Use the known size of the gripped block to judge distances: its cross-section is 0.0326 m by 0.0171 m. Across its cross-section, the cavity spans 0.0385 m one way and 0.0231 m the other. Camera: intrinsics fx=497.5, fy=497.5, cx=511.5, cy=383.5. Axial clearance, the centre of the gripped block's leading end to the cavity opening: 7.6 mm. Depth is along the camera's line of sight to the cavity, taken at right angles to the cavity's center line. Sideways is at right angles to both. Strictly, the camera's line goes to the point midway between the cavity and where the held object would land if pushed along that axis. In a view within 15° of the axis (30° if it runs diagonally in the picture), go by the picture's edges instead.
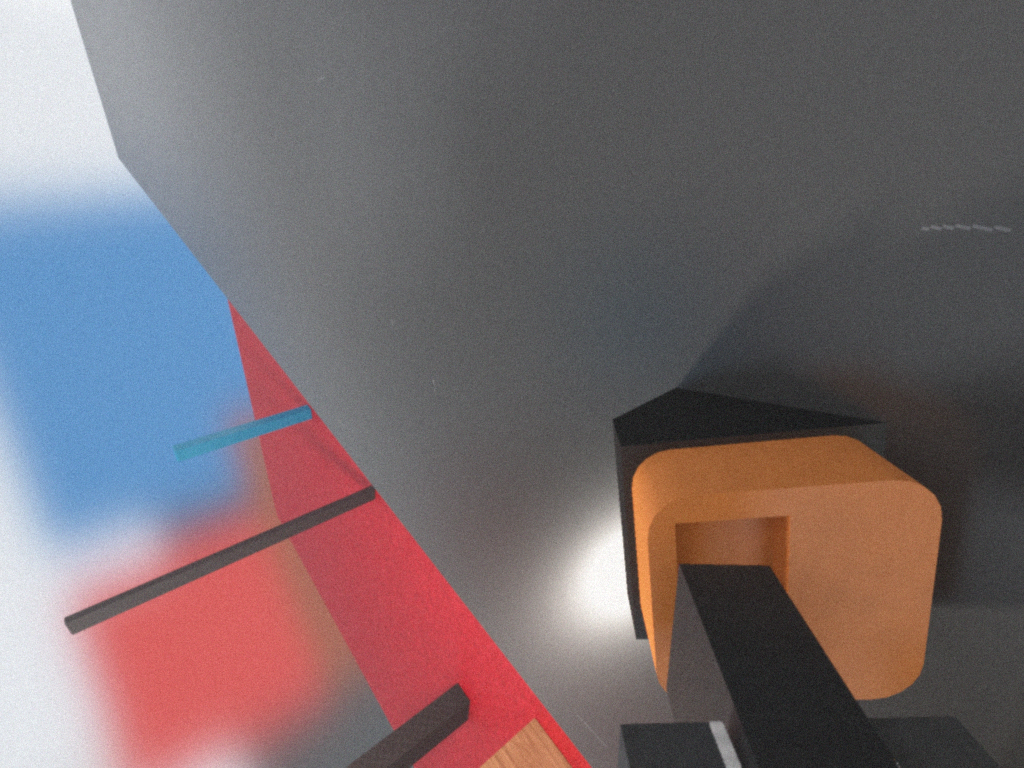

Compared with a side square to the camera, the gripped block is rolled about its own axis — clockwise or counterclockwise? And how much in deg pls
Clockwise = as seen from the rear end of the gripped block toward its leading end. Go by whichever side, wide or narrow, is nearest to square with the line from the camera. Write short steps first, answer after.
Across its leading end, its midline runs from (675, 625) to (751, 627)
Square to the camera, that would run from (677, 637) to (750, 616)
So it's rolled about 23° clockwise
So: Clockwise, 23°
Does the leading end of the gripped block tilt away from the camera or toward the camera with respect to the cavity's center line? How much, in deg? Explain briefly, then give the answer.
If it were straight, the gripped block would be seen about 45° from end-on
It's seen about 47° from end-on
Its rear end leans 47 - 45 = 2° away from the camera, so its leading end points toward the camera
So: Toward, 2°
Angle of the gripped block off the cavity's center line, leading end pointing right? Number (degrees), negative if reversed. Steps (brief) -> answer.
Leading end at (713, 626)
20 mm back along its center line: (751, 719)
If it were straight, that would be at (749, 717)
The difference has a component of 1.1 px right
At about 6.1 px/mm, that's 1.1 / 6.1 = 0.2 mm
Its rear end leans asin(0.2 / 20) = 1° that way, so its leading end points left
So: -1
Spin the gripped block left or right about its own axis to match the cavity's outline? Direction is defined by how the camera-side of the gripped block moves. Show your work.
Across its leading end, its midline runs from (675, 625) to (751, 627)
Matched to the cavity, that would run from (675, 629) to (751, 624)
So it's rolled about 7° right
So: Left
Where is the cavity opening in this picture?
(732, 596)
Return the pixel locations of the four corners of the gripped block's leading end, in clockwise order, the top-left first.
(682, 564), (761, 566), (741, 684), (669, 681)
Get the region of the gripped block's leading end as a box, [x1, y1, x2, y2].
[669, 564, 761, 684]
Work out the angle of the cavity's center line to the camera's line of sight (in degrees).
43°
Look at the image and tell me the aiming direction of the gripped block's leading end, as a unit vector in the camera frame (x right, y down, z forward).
[0.06, -0.32, 0.94]
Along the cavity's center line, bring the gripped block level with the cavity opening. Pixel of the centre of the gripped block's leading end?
(703, 600)
